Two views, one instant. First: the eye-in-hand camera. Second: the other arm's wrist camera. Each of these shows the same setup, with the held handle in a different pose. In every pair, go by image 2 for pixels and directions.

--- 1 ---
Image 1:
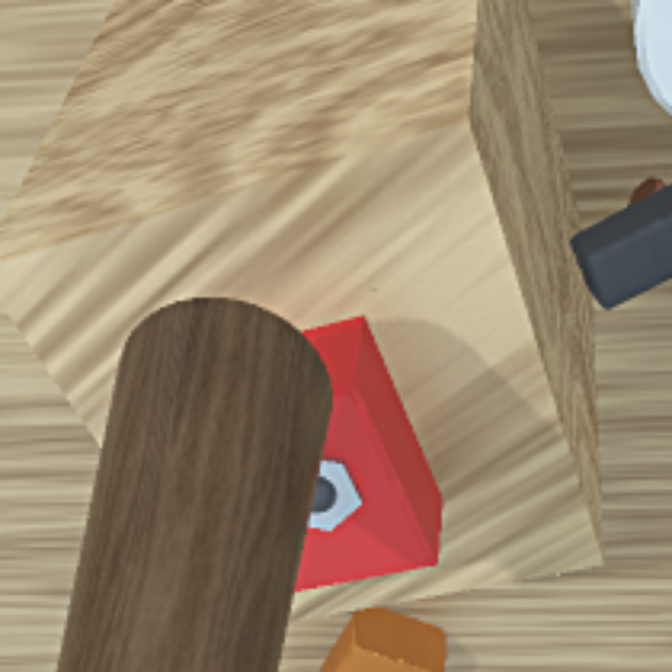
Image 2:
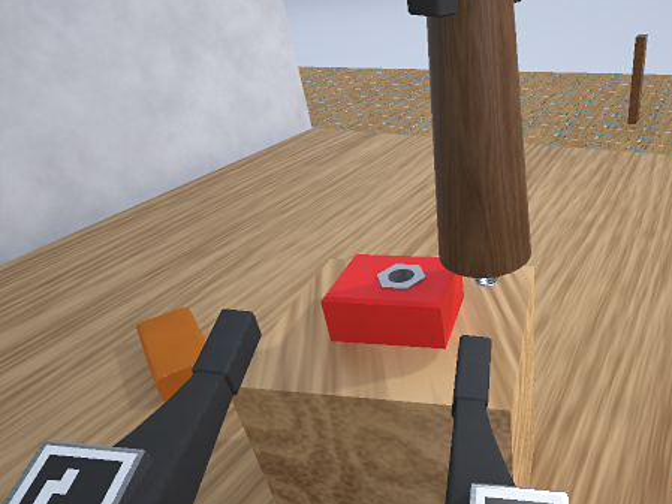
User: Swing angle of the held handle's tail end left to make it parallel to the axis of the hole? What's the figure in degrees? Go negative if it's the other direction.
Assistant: 0
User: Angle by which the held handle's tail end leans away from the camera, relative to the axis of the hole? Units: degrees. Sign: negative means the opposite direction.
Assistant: -3
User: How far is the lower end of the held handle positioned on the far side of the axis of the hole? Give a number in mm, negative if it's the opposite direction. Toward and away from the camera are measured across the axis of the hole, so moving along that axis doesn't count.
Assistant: -10.1
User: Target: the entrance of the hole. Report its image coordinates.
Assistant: (401, 275)

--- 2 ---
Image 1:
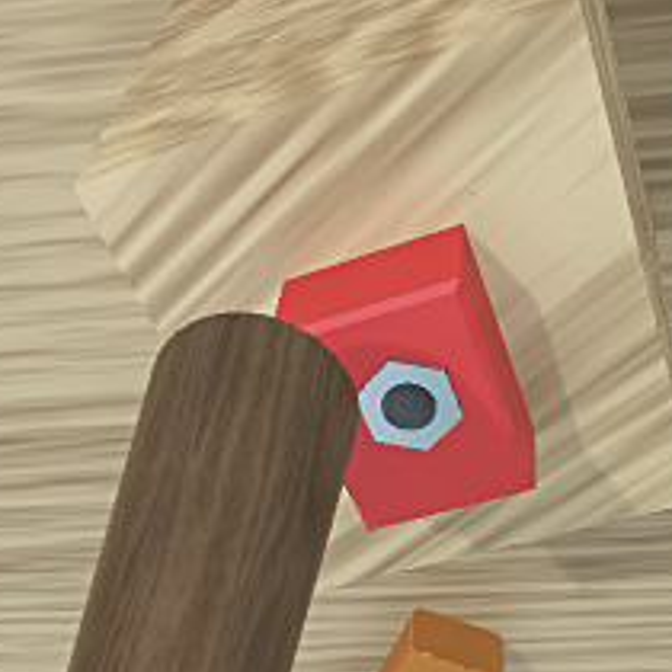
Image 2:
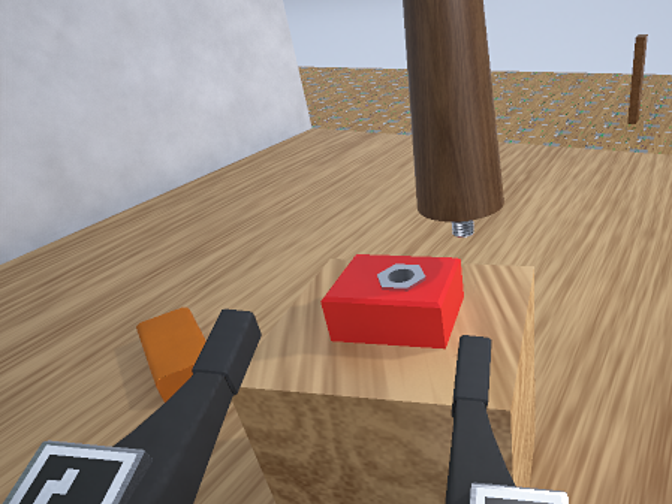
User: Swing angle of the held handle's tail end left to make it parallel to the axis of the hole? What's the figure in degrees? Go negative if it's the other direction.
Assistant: 0
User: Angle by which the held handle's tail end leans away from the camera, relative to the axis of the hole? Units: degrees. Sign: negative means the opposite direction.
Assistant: 2
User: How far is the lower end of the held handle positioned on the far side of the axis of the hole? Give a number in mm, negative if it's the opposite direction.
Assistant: 7.5
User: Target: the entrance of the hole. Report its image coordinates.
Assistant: (401, 275)
